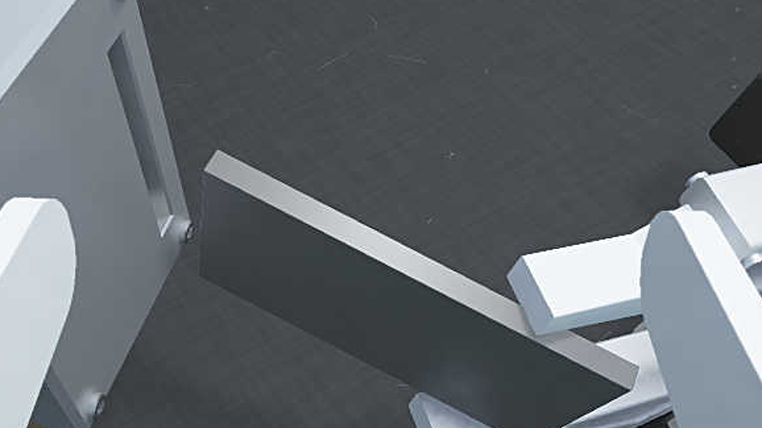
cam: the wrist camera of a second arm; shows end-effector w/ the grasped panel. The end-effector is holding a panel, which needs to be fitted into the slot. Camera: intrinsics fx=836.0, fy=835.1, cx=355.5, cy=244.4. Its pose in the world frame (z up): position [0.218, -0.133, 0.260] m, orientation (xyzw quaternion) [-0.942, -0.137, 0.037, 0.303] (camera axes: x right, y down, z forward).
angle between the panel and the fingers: 42.5 deg
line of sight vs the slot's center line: 66.0 deg
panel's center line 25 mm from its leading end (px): (308, 273)
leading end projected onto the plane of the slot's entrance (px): (159, 208)
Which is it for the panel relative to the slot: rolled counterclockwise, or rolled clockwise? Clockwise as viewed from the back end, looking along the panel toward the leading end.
counterclockwise
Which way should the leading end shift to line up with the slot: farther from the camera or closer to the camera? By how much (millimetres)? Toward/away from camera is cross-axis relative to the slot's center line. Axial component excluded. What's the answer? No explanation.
14.8 mm closer
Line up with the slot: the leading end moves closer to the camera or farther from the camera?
closer
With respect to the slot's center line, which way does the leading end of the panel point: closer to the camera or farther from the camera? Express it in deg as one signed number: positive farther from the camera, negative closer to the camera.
-6.9
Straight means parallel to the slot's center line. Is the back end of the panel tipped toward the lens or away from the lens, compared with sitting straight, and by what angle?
Away from the lens, 6.9°
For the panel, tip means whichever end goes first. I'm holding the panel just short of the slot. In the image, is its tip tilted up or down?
Up
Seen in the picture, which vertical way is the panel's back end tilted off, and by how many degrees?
Down, 13.6°
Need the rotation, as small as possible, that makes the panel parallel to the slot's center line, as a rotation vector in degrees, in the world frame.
[0, -13, 7]
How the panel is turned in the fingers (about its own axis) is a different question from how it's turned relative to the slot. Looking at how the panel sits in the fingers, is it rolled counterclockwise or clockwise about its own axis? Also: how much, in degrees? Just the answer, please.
12.4 deg counterclockwise
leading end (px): (206, 220)
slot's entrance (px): (145, 145)
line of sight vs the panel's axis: 78.7 deg
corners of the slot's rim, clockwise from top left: (123, 32), (172, 215), (162, 234), (109, 53)
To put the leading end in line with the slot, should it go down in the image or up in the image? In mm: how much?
12.1 mm up
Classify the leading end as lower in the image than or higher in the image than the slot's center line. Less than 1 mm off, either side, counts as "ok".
lower
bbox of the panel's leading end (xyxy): [198, 149, 216, 275]
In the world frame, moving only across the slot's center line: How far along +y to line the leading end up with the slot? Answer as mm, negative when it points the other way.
1.2
